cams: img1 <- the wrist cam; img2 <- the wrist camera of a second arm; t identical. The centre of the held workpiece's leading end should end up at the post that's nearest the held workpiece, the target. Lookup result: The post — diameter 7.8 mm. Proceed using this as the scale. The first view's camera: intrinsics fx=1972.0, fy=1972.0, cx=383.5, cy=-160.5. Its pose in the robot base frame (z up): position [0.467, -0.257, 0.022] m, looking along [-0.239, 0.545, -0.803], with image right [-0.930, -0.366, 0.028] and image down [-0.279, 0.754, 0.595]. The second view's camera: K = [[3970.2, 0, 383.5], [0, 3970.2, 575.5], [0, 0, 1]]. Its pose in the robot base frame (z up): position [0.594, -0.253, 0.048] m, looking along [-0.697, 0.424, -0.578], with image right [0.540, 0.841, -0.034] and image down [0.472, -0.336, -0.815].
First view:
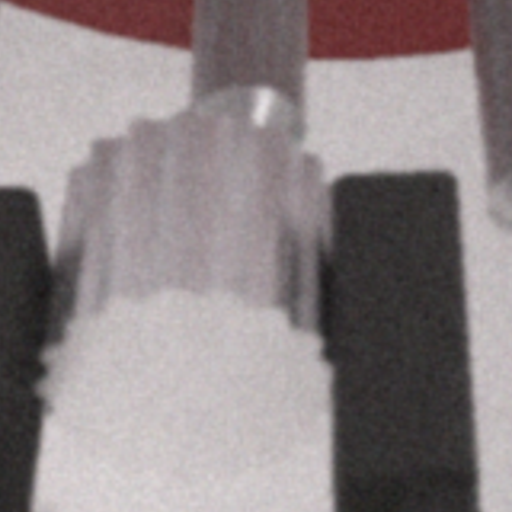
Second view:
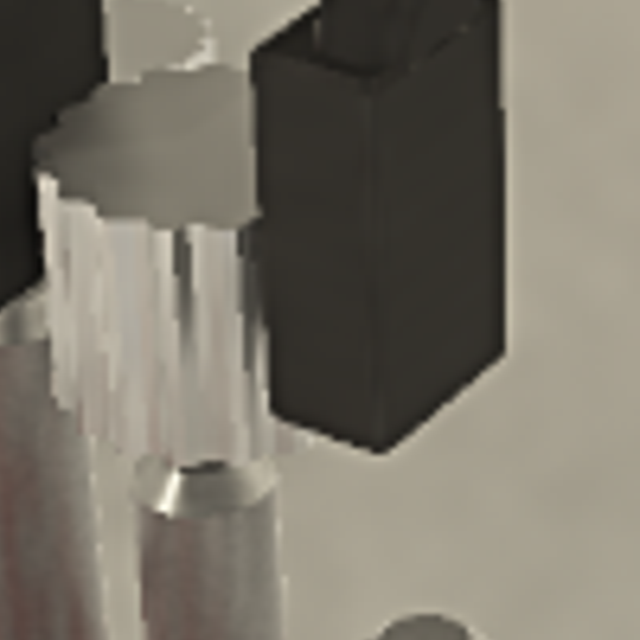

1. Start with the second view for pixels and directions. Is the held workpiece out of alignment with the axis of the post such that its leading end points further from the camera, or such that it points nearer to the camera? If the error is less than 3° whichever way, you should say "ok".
ok
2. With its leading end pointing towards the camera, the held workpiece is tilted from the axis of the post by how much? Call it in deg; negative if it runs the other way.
-0.2
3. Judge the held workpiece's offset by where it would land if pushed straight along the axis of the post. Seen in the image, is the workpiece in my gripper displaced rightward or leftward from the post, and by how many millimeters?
Rightward, 1.2 mm
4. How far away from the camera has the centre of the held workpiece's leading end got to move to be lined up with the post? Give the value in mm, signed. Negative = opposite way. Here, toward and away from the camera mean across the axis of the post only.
2.5
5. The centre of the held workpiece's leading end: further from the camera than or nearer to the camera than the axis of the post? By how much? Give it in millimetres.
nearer, 2.5 mm
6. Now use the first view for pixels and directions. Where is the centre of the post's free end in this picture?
[245, 148]
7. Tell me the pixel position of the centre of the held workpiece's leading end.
[201, 208]
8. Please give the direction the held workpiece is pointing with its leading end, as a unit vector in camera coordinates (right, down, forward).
[-0.02, -0.60, 0.80]
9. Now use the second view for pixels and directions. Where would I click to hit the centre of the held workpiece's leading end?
[219, 376]
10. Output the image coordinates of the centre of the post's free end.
[201, 450]
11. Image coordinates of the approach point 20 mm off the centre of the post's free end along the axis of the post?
[177, 117]
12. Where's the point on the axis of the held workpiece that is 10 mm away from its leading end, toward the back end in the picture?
[209, 208]
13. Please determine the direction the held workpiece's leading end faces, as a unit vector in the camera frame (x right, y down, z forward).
[0.03, 0.81, 0.58]
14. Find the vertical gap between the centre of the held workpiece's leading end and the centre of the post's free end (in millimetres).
6.1 mm
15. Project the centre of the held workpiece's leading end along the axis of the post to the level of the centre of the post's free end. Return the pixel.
[226, 475]
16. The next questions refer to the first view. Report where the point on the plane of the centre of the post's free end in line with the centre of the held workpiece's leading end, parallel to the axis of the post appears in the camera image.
[206, 136]
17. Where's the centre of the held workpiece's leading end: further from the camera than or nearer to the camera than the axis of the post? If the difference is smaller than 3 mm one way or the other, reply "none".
none
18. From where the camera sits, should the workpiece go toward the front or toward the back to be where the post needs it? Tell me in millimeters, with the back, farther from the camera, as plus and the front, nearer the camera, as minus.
+0.9 mm
